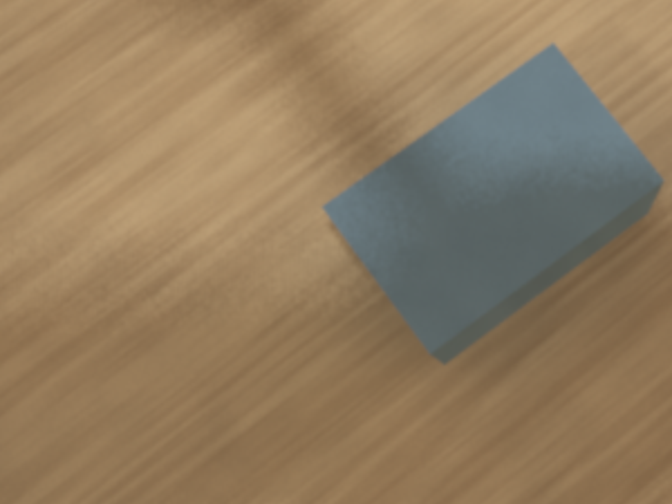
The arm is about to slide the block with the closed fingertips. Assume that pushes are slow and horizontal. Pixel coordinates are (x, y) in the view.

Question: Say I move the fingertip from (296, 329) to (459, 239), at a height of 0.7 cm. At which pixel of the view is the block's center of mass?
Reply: (496, 210)

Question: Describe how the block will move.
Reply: It slides along with almost no turn.
